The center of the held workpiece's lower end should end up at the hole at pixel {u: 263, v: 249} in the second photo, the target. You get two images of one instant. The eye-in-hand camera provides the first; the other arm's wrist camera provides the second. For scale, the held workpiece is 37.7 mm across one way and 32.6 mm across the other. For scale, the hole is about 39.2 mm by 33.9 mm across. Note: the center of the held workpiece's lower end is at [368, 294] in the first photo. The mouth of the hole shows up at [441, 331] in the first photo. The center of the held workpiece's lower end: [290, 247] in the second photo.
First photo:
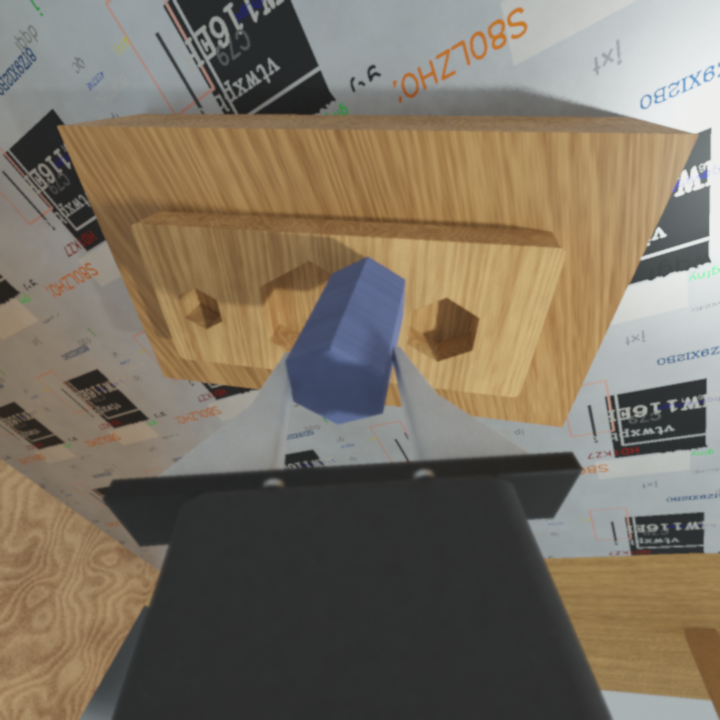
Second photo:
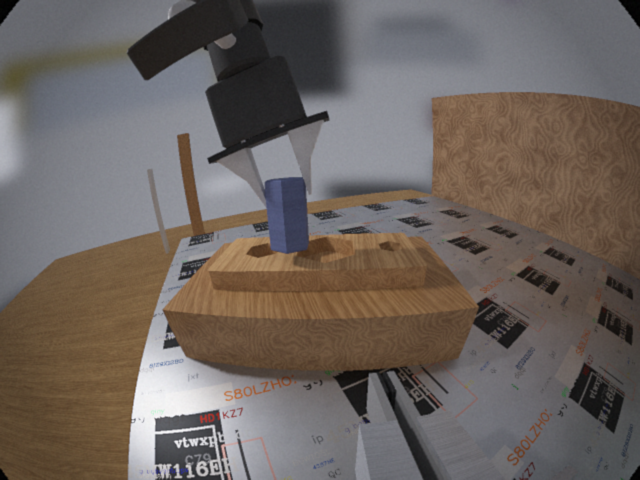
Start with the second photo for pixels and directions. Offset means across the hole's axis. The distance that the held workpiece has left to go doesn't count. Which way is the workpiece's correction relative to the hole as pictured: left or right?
Left
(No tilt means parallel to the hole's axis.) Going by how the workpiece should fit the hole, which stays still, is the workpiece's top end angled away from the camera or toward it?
The top end is angled 3 degrees away from the camera.
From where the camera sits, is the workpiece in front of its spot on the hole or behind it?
in front
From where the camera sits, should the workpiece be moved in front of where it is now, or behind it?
behind
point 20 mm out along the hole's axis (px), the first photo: [441, 354]
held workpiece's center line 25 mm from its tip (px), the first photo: [357, 325]
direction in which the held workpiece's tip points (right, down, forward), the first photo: [0.20, -0.64, 0.74]
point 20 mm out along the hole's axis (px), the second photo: [260, 232]
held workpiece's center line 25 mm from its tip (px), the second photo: [288, 220]
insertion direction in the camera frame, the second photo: [0.06, 0.92, 0.40]
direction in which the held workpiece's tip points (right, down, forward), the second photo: [0.04, 0.94, 0.35]
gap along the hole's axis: 13.2 mm
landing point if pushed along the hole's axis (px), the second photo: [292, 259]
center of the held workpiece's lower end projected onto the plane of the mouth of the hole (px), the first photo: [373, 281]
